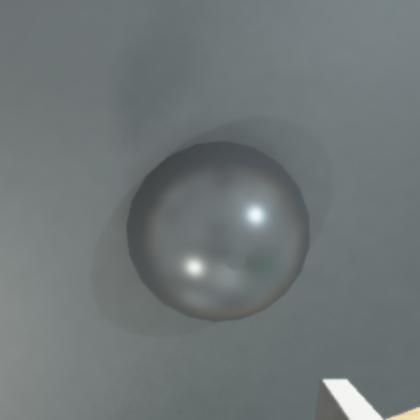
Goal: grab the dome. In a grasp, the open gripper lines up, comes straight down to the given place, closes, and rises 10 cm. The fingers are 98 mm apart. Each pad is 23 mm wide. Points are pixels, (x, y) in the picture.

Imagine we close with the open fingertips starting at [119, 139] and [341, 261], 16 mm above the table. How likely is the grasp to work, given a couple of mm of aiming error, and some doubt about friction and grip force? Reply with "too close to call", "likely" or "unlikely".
too close to call
